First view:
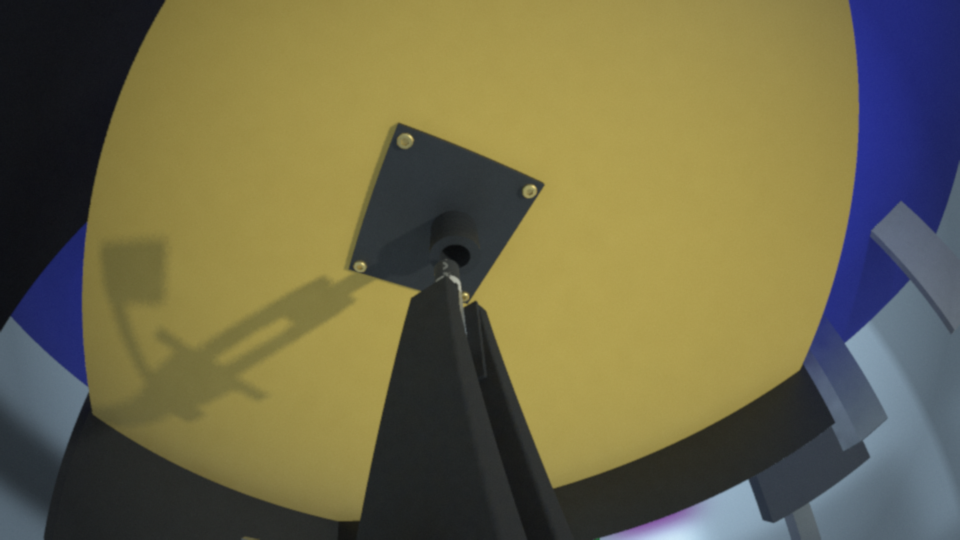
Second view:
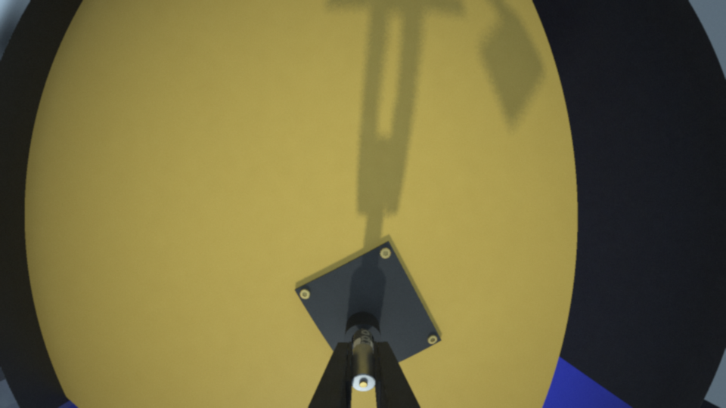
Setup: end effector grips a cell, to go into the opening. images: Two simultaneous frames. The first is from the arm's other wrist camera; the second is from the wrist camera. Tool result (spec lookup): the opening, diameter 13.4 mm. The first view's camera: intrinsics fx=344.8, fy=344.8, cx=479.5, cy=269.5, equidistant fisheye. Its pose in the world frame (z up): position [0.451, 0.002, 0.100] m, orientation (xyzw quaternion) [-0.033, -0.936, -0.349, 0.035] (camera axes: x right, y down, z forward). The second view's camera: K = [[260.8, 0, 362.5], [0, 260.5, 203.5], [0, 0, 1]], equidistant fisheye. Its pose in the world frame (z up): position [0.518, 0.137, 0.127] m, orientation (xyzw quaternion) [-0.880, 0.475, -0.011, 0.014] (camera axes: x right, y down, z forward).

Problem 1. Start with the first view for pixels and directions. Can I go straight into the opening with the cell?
No. Move the cell 3.9 mm right and 2.9 mm closer to the camera. Then guide it straight in.
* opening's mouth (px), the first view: (455, 256)
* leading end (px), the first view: (446, 268)
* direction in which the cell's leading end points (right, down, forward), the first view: [-0.12, -0.63, 0.77]
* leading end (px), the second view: (362, 336)
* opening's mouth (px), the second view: (362, 340)
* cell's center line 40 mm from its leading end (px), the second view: (363, 377)
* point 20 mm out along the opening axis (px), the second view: (363, 357)
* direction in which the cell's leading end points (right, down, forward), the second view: [0.00, 0.00, 1.00]
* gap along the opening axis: 4.1 mm
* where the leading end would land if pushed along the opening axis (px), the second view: (362, 333)
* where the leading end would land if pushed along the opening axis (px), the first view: (446, 262)
